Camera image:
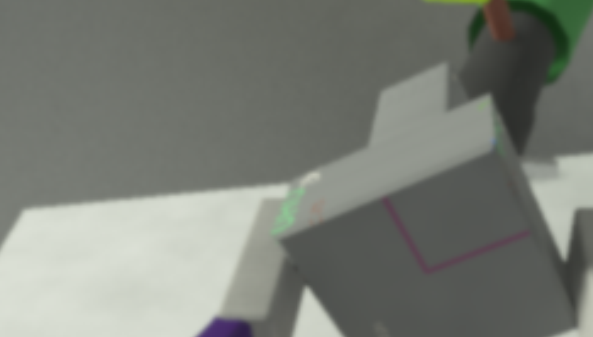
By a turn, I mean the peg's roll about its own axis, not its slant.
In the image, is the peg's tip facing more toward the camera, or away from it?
away

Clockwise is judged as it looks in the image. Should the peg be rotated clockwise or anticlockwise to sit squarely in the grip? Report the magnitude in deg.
27 deg clockwise
